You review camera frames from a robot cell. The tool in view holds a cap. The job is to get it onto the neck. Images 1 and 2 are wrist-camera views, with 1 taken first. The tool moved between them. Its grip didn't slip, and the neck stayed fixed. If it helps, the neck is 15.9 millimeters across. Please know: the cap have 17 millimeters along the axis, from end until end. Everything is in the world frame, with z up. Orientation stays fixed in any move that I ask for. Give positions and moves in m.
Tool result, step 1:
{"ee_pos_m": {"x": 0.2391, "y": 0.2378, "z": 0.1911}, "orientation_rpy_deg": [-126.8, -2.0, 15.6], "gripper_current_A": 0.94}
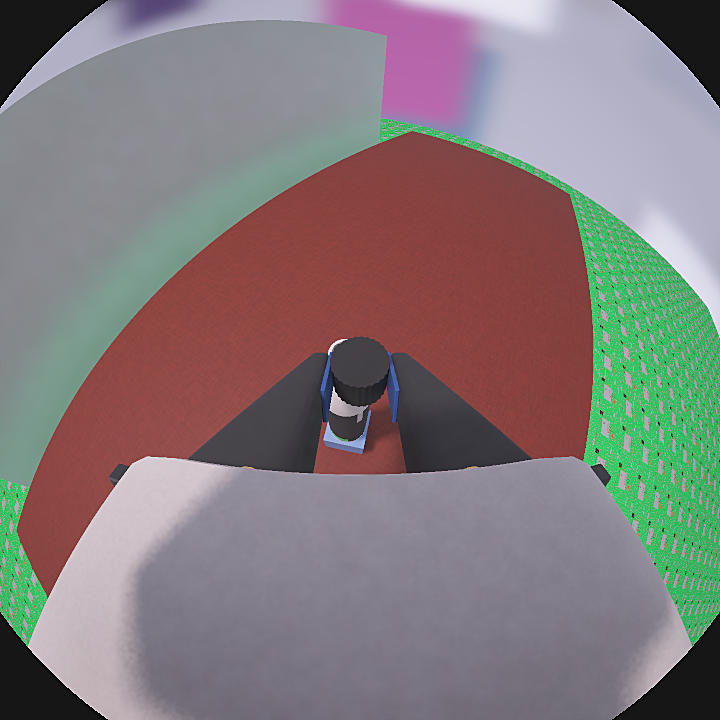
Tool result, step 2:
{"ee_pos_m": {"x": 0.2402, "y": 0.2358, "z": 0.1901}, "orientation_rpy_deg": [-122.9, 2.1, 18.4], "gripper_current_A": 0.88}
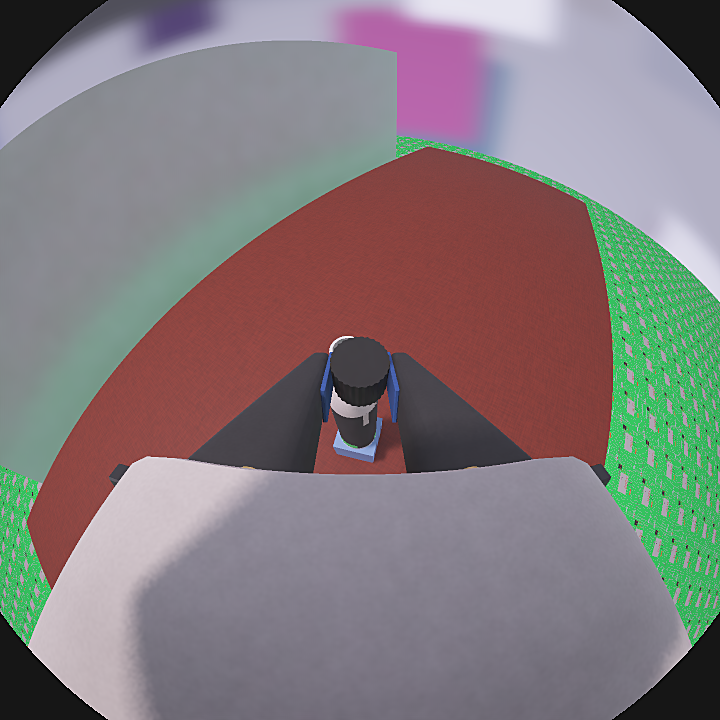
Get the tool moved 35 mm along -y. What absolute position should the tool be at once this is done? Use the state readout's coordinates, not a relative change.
{"x": 0.2402, "y": 0.2008, "z": 0.1901}

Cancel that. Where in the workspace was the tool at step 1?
{"x": 0.2391, "y": 0.2378, "z": 0.1911}

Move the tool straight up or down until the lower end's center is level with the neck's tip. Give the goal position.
{"x": 0.2402, "y": 0.2358, "z": 0.1883}
